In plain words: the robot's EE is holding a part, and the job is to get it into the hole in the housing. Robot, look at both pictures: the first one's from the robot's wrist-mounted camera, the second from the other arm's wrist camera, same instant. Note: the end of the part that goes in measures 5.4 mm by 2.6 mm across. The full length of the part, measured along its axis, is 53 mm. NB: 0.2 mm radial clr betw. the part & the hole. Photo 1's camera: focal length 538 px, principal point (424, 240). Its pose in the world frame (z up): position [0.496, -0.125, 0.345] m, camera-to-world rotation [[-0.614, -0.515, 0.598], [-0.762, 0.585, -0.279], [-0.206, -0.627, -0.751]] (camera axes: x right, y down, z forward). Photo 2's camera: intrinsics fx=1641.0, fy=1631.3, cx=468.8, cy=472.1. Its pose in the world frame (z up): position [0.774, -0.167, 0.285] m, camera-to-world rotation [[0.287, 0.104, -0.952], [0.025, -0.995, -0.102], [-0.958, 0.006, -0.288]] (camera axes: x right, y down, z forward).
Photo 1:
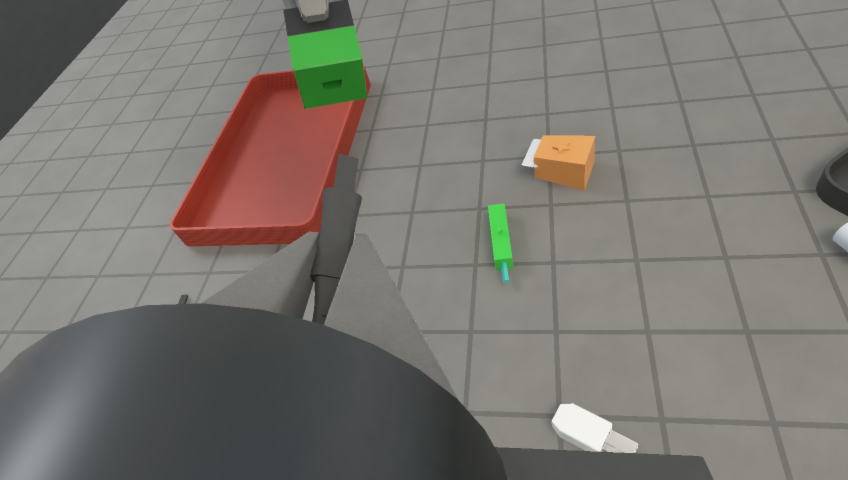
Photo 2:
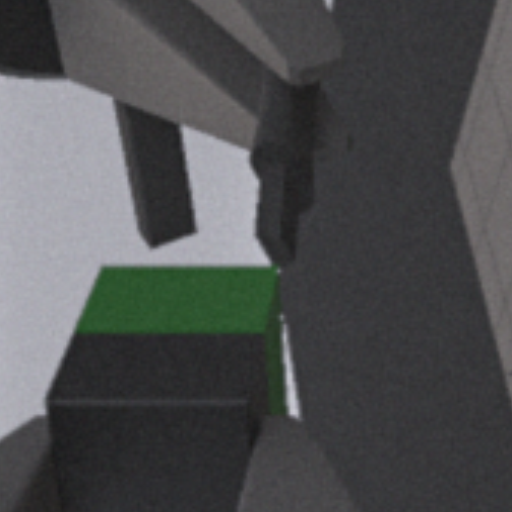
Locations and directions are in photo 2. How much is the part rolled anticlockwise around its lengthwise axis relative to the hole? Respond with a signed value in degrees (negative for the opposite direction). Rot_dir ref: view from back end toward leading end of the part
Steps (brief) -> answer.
Across its leading end, its midline runs from (264, 254) to (287, 247)
Matched to the hole, that would run from (263, 251) to (288, 250)
So it's rolled about 19° clockwise
=> -19

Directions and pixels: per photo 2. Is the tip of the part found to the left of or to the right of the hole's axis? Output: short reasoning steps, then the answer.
Leading end at (276, 250), hole at (200, 355)
Gap along the axis ≈ 22.2 mm
Pushed straight in, it lands at (251, 355)
Its miss has a component of 50.4 px to the right
Scale that way ≈ 11.11 px/mm
Offset = 50.4 / 11.11 = 4.5 mm
=> Right

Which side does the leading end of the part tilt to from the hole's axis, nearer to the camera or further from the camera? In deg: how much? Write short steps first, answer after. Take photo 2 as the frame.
Leading end at (276, 250)
20 mm back along its center line: (286, 132)
If it were straight, that would be at (293, 174)
The difference has a component of 41.5 px nearer to the camera
At about 8.31 px/mm, that's 41.5 / 8.31 = 5.0 mm
Its back end leans asin(5.0 / 20) = 14° that way, so its leading end points further from the camera
=> Further, 14°

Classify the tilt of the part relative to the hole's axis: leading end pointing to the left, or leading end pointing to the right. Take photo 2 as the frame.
Right
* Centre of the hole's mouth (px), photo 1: (332, 85)
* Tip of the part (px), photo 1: (347, 158)
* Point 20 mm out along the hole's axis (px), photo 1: (343, 141)
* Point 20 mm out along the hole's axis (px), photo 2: (227, 259)
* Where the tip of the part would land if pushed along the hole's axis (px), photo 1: (335, 97)
